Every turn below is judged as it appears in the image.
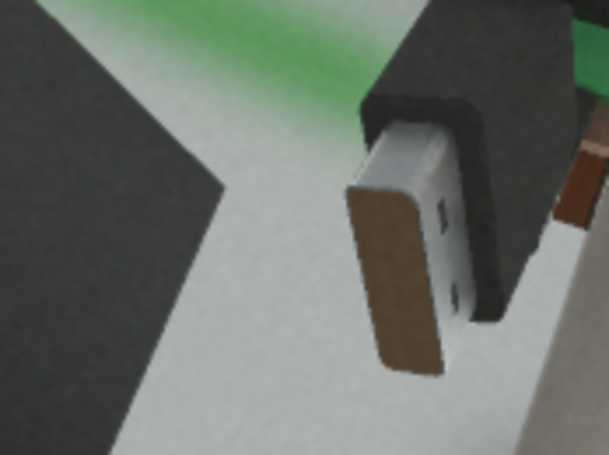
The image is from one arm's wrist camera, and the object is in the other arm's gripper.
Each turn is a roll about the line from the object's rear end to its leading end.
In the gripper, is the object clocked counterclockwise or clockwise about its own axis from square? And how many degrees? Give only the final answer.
counterclockwise, 17 degrees

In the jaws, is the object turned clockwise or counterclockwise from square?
counterclockwise
